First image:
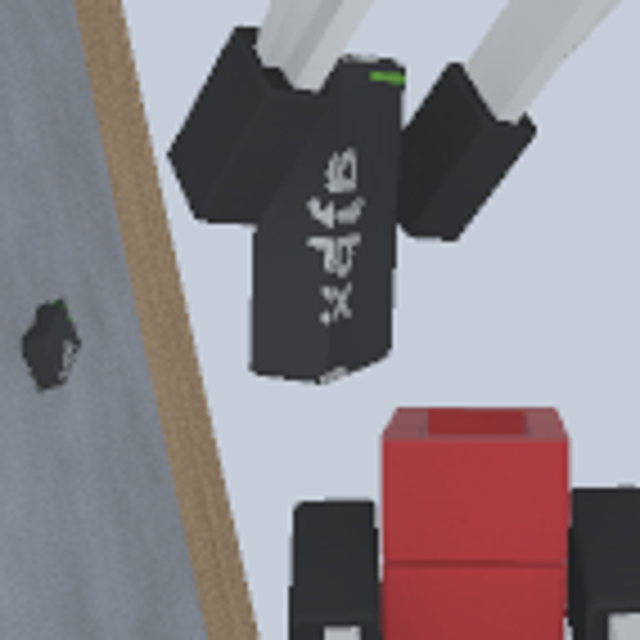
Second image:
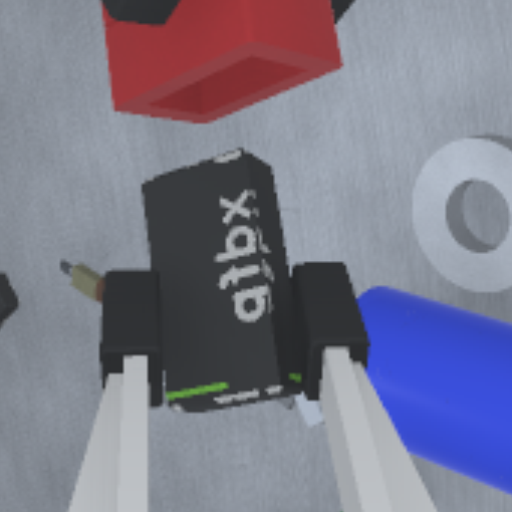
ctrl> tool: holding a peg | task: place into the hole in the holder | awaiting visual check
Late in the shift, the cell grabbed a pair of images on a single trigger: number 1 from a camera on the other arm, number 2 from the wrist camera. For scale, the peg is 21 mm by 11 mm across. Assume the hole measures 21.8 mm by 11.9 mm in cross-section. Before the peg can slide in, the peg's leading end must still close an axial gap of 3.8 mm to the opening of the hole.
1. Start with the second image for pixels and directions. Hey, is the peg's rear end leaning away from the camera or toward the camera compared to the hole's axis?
toward
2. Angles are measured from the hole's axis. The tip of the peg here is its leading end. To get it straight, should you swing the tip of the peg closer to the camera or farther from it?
closer
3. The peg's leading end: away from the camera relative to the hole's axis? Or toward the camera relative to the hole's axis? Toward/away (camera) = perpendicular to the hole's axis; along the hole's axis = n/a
away
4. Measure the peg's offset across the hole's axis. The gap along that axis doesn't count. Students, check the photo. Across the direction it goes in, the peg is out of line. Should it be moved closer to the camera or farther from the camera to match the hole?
Closer
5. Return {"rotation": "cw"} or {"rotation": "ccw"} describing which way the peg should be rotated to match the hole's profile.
{"rotation": "ccw"}
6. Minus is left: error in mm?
-4.9 mm
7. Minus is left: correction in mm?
4.9 mm
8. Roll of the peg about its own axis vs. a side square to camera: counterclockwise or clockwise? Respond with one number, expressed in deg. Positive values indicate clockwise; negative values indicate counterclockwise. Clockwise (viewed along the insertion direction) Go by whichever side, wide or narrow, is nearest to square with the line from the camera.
-26
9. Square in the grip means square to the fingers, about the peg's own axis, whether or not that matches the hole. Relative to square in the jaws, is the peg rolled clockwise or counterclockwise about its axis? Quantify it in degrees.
counterclockwise, 31 deg
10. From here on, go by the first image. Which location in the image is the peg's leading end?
(322, 368)
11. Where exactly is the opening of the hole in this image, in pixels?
(475, 422)
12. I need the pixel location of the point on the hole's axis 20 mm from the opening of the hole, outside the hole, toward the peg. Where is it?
(474, 246)
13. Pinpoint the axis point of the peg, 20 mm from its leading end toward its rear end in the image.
(328, 220)
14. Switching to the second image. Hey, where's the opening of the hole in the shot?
(225, 87)
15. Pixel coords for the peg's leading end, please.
(205, 170)
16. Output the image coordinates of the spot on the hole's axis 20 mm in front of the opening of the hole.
(244, 223)
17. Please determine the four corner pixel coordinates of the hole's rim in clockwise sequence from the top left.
(146, 105), (251, 55), (308, 70), (203, 114)
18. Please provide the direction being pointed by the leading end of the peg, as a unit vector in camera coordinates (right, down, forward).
[-0.10, -0.96, 0.26]
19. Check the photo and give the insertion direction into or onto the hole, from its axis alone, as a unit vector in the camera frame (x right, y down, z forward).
[-0.10, -0.99, 0.14]
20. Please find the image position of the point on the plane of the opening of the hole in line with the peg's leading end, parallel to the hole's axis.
(203, 150)
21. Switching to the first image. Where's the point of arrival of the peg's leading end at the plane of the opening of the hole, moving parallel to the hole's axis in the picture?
(322, 396)
